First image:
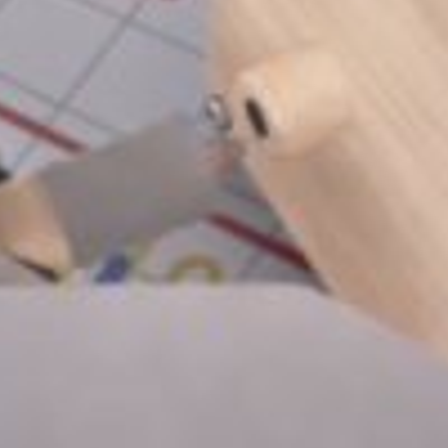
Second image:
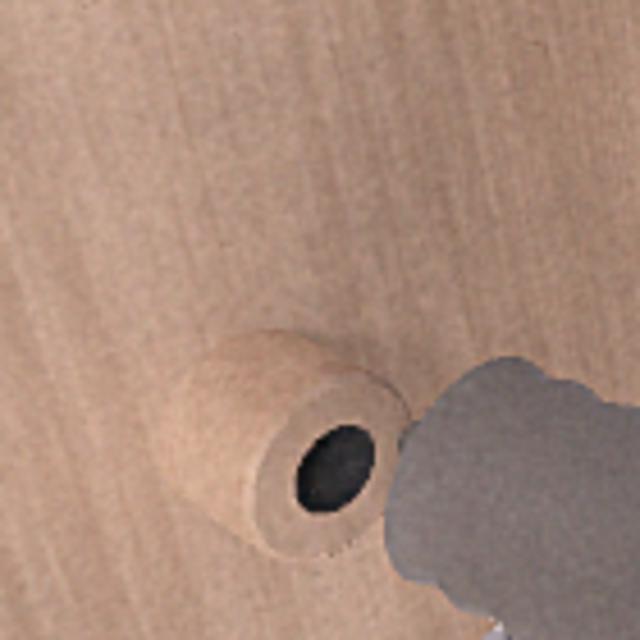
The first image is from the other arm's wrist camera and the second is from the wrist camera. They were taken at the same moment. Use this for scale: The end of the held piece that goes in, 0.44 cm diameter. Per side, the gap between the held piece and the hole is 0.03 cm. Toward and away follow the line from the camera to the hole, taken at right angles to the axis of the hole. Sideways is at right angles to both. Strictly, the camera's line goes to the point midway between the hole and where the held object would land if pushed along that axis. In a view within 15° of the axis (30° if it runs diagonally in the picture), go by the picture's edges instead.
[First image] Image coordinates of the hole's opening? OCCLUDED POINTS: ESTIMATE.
(256, 118)
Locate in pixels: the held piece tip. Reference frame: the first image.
(243, 144)
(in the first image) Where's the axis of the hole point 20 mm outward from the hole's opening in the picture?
(96, 190)
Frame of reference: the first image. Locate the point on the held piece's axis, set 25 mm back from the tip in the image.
(39, 227)
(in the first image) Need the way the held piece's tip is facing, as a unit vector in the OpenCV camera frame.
[0.92, -0.38, 0.05]
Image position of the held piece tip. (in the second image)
(410, 436)
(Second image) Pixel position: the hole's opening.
(336, 469)
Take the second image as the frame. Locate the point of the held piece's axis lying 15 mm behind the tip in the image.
(612, 537)
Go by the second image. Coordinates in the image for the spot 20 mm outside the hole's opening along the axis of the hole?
(576, 613)
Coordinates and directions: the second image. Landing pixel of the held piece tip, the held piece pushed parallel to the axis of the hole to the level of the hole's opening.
(395, 428)
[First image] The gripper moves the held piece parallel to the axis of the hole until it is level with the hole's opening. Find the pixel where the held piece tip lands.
(255, 139)
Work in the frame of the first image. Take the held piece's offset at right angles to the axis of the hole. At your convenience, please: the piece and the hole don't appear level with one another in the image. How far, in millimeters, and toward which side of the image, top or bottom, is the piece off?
Toward the bottom, 2.1 mm
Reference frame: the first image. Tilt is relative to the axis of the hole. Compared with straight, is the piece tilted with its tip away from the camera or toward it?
It's tilted with its tip toward the camera.
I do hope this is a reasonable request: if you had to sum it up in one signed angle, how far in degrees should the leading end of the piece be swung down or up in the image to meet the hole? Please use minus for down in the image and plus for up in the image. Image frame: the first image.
+2°
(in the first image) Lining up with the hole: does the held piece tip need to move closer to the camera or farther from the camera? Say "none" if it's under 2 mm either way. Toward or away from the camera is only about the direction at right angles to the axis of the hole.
closer
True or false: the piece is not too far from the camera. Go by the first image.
False
